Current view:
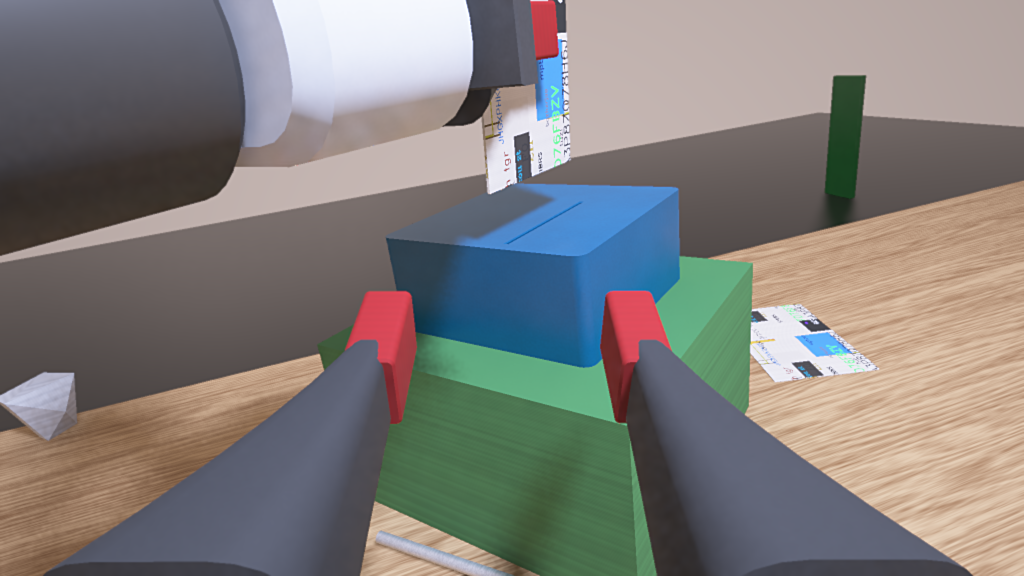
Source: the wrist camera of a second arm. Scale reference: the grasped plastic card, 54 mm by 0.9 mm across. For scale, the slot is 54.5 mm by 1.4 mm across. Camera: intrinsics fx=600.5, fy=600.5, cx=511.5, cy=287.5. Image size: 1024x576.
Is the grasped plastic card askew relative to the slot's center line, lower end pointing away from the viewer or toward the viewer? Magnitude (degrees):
away, 1.5°

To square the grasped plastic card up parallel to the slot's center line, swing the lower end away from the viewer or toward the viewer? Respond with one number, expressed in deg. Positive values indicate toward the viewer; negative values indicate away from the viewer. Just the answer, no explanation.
1.5

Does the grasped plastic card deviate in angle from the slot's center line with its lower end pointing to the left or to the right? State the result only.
left

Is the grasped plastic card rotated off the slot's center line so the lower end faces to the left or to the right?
left

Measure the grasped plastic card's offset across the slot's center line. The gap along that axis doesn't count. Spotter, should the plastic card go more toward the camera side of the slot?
No

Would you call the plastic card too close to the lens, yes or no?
Yes
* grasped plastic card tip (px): (532, 175)
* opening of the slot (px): (547, 220)
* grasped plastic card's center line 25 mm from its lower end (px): (528, 103)
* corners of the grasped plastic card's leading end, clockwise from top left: (490, 193), (566, 161), (568, 161), (492, 193)
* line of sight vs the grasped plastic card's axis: 77.1°
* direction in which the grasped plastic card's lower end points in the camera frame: [0.07, 0.92, 0.40]
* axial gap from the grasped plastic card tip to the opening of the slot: 18.2 mm
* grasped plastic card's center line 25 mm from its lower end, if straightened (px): (525, 103)
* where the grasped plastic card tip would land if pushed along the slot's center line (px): (538, 224)
